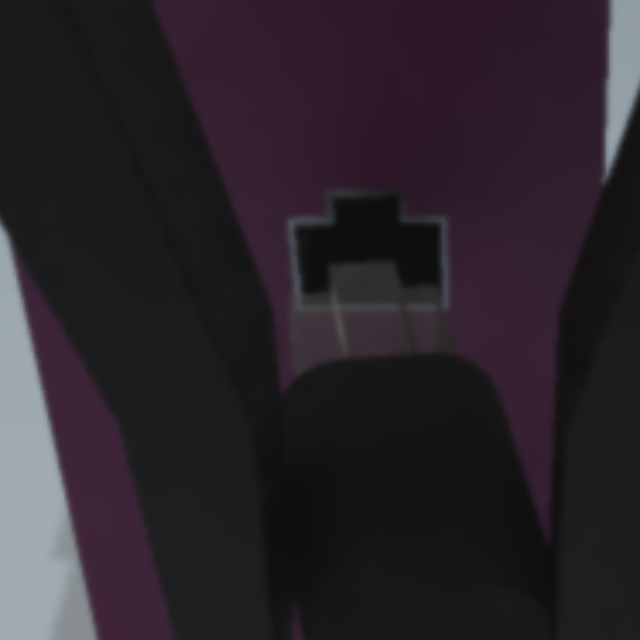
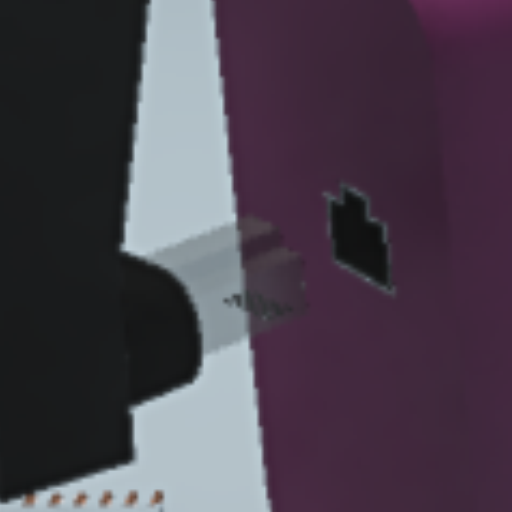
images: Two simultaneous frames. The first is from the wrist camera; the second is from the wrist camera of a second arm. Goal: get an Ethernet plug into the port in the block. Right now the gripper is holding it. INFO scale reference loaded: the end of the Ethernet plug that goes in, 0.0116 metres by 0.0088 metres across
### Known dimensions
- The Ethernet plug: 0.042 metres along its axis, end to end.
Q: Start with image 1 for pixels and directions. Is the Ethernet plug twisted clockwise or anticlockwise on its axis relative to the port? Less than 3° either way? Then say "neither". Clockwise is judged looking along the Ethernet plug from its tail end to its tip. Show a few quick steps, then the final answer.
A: Across its tip, its midline runs from (290, 333) to (436, 323)
Matched to the port, that would run from (291, 335) to (436, 321)
So it's rolled about 1° clockwise
Answer: neither
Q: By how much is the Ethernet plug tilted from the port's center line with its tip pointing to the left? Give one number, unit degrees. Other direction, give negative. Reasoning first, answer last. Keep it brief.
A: Tip at (363, 328)
30 mm back along its center line: (415, 550)
If it were straight, that would be at (343, 548)
The difference has a component of 72.3 px to the right
At about 14.7 px/mm, that's 72.3 / 14.7 = 4.9 mm
Its tail end leans asin(4.9 / 30) = 9° that way, so its tip points to the left
Answer: 9
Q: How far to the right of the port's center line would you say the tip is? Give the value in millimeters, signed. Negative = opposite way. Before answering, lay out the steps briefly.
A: Tip at (363, 328), port at (369, 264)
Gap along the axis ≈ 10.6 mm
Pushed straight in, it lands at (369, 264)
Its miss has a component of 0.0 px to the right
Scale that way ≈ 12.08 px/mm
Offset = 0.0 / 12.08 = 0.0 mm
Answer: 0.0
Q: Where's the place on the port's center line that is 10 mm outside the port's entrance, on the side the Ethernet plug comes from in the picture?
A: (364, 324)
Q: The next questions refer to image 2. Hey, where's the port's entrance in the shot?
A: (359, 243)
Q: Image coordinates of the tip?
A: (271, 269)
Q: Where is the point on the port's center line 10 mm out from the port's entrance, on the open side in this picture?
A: (276, 267)
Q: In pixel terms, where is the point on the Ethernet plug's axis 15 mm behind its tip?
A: (155, 315)
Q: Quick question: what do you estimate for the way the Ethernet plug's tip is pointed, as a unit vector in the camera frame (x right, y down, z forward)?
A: [0.80, -0.22, 0.56]
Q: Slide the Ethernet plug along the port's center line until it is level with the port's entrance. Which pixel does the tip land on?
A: (359, 243)
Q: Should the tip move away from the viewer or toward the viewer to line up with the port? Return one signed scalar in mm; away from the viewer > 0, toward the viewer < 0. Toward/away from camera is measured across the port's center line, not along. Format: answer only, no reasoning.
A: 0.0
